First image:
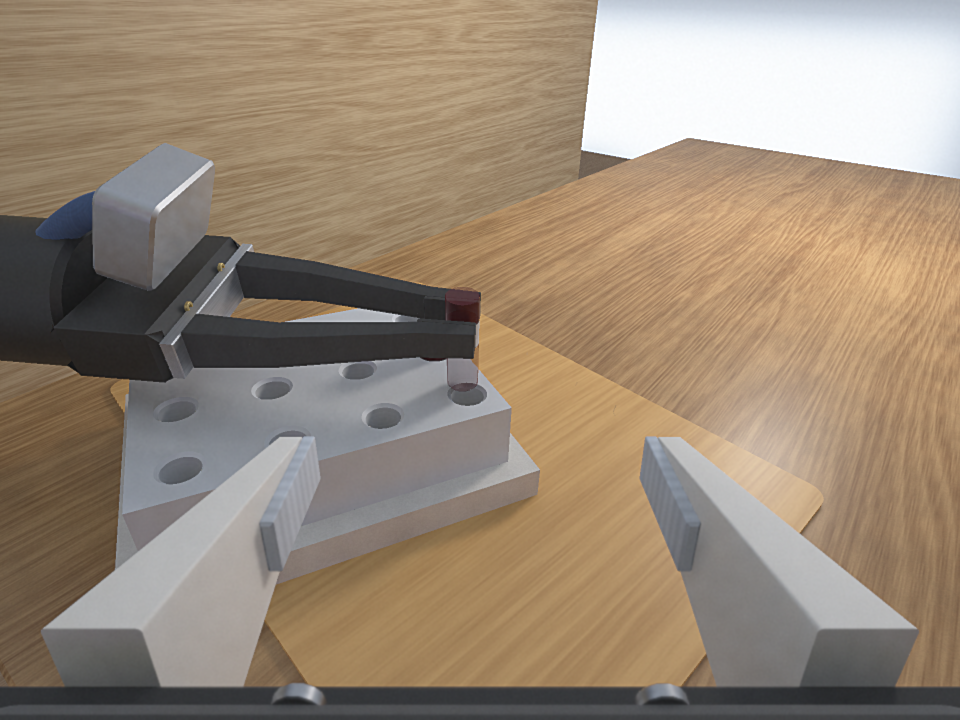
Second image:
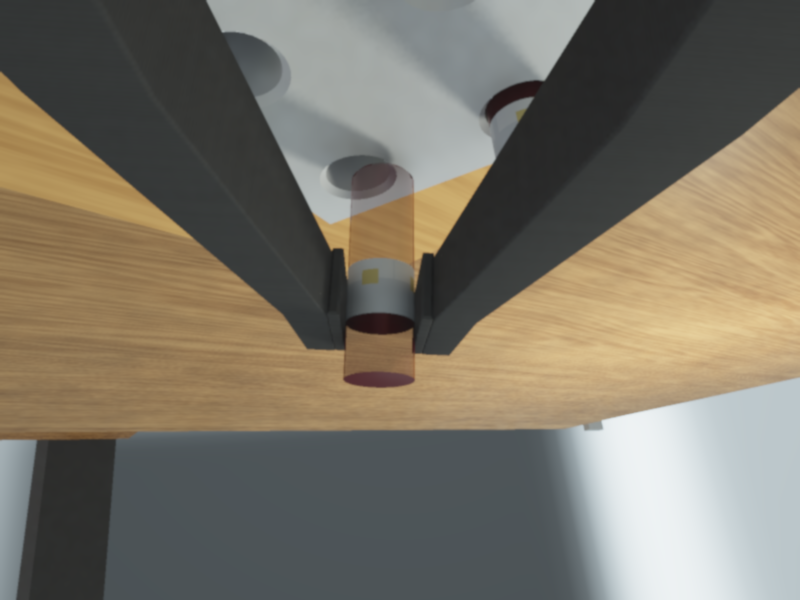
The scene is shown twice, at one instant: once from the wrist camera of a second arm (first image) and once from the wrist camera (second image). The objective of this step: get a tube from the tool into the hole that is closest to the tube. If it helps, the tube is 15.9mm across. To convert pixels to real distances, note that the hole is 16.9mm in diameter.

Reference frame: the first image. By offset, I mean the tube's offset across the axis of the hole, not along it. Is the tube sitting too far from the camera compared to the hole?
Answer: Yes
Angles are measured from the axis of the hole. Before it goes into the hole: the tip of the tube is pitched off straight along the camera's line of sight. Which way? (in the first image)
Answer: Away from the lens
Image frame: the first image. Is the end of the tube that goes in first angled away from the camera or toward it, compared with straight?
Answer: away
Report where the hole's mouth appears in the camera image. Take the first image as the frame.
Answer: (467, 393)
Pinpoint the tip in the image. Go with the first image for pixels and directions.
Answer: (462, 382)
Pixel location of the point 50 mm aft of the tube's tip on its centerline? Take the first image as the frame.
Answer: (462, 299)
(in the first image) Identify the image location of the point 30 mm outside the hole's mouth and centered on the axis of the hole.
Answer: (468, 342)
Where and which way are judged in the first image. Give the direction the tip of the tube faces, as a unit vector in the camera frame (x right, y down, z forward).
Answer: [-0.02, 0.78, 0.62]
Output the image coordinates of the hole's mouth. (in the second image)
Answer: (358, 178)
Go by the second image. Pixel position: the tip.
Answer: (382, 179)
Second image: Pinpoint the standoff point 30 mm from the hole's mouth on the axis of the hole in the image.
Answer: (368, 283)
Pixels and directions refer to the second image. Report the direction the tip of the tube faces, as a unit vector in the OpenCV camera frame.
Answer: [0.00, -0.93, 0.36]
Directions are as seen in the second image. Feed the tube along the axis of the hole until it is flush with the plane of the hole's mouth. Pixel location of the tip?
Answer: (381, 170)
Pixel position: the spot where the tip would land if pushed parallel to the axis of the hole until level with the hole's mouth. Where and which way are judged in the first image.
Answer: (462, 386)
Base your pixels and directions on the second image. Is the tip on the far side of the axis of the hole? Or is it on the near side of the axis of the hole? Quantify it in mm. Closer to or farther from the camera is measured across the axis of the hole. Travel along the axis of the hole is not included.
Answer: Near side, 2.8 mm
